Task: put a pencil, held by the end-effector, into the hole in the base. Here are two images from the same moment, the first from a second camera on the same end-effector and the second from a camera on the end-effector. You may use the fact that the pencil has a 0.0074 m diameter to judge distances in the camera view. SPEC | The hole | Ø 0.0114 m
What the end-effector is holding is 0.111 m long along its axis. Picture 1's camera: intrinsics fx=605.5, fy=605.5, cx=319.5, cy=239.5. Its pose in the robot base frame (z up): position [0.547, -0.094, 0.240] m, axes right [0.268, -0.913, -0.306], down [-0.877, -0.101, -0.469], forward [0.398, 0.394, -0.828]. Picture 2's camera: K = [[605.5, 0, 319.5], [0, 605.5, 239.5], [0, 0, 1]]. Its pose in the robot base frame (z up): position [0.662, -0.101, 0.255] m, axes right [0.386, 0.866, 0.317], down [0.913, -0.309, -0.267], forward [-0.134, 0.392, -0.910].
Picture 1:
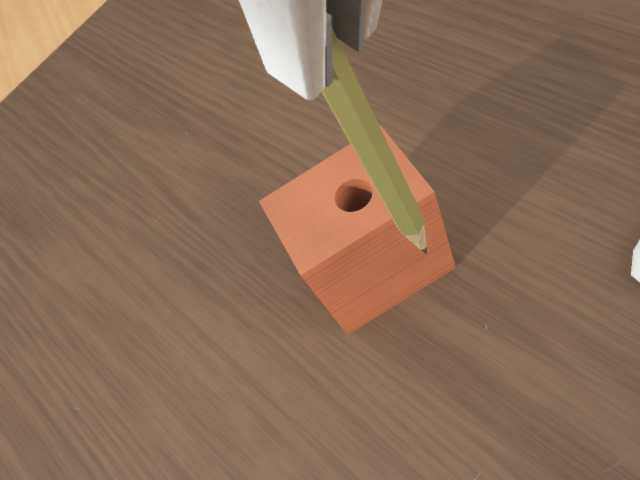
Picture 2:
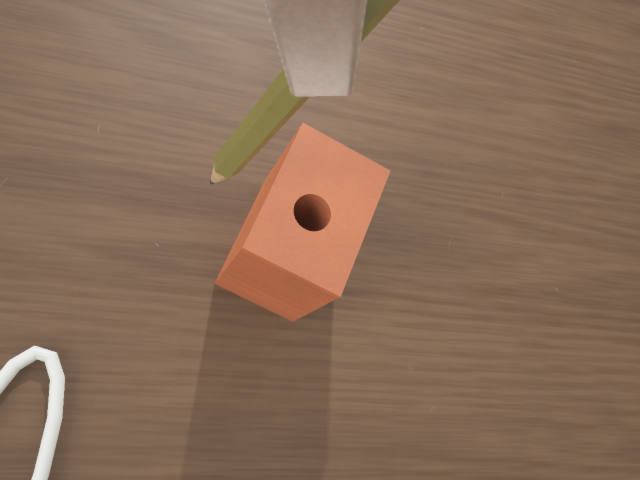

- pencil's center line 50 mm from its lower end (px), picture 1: [359, 125]
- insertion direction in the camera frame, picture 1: [0.31, 0.47, 0.83]
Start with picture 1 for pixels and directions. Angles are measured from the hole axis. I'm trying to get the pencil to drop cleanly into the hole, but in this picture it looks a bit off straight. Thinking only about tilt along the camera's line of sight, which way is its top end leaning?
Away from the camera
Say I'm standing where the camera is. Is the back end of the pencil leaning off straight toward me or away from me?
Away
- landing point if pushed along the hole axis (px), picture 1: [426, 254]
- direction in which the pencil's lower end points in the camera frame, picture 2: [-0.44, 0.25, 0.86]
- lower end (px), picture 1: [425, 252]
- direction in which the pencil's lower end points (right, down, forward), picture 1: [0.40, 0.53, 0.75]
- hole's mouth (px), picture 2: [312, 212]
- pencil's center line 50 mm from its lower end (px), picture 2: [281, 101]
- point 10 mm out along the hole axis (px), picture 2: [323, 201]
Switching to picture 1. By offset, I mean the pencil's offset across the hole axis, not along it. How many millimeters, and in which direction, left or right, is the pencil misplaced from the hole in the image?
12.0 mm, right
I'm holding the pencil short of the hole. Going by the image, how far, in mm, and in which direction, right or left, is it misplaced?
12.0 mm, right
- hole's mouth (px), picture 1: [353, 195]
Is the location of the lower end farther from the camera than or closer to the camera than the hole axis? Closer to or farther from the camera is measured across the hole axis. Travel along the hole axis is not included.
closer
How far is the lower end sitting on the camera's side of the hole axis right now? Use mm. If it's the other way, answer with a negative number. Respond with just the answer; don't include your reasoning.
27.5
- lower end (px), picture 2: [211, 183]
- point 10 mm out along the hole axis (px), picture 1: [343, 175]
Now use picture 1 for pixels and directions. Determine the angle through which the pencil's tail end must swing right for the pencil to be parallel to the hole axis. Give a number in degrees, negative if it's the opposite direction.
4.0
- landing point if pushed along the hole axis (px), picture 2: [210, 184]
